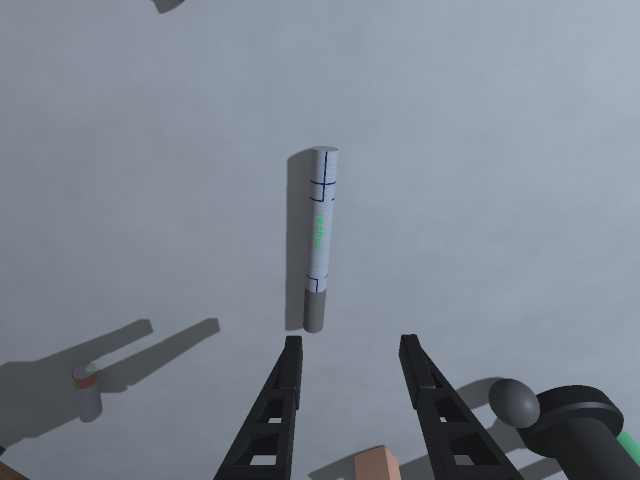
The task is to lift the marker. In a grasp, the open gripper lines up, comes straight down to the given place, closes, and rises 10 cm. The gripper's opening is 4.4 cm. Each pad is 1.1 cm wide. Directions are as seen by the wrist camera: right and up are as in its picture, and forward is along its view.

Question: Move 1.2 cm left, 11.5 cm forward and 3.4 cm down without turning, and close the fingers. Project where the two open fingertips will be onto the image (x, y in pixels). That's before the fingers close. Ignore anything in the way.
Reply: (296, 337) and (348, 337)

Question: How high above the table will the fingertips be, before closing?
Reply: 0.6 cm

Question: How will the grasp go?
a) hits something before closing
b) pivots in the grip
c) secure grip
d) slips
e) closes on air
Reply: e
